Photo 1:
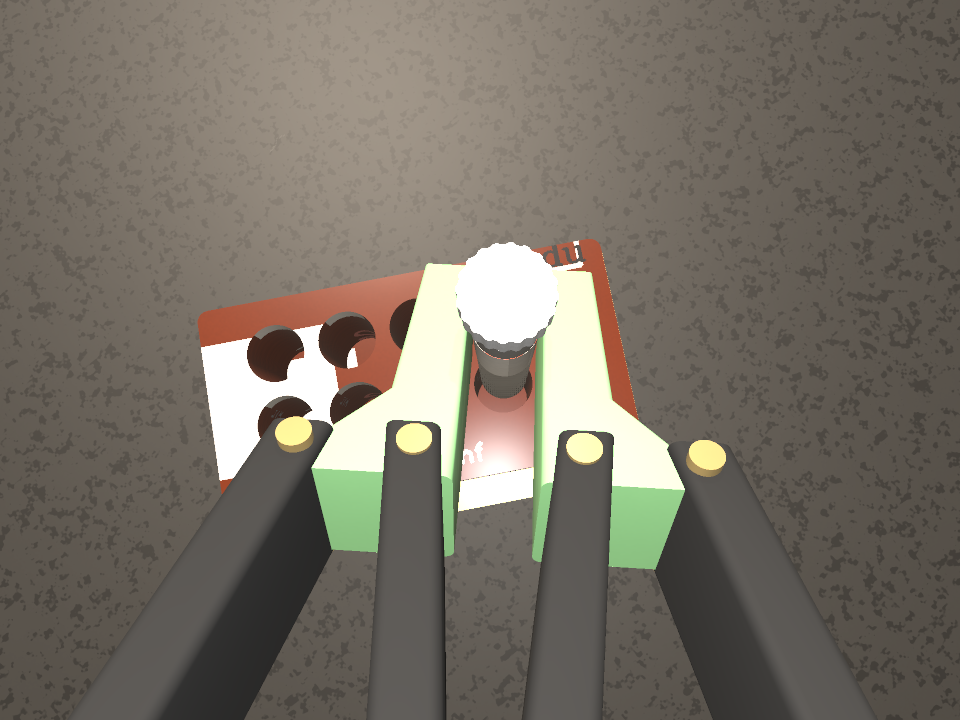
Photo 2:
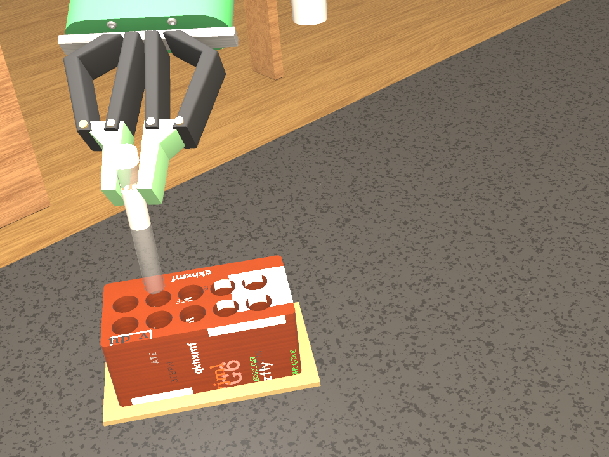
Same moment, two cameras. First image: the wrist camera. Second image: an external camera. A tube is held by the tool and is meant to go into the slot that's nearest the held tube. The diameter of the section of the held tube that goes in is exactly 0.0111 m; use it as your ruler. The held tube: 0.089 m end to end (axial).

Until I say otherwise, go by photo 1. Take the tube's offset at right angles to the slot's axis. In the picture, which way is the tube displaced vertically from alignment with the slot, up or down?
Up
